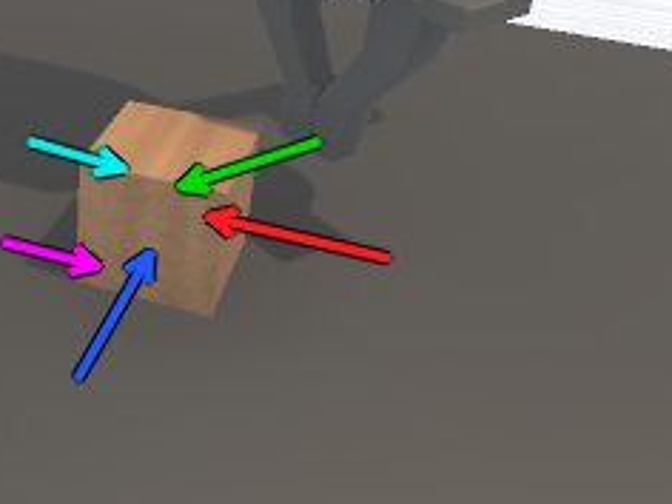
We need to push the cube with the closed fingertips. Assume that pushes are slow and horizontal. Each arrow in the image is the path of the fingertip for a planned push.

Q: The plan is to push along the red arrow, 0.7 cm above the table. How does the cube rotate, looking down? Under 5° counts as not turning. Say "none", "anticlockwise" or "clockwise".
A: anticlockwise
